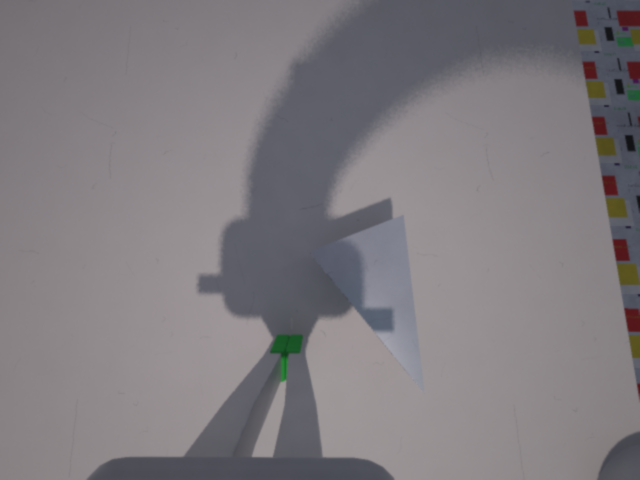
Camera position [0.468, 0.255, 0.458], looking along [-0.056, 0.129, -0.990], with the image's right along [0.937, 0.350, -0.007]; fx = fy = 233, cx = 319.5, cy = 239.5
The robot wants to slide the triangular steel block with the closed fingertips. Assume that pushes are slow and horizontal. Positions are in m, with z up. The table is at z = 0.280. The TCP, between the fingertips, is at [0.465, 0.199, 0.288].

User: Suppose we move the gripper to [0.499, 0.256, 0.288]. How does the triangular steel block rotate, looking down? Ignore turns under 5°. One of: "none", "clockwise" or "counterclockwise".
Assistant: none
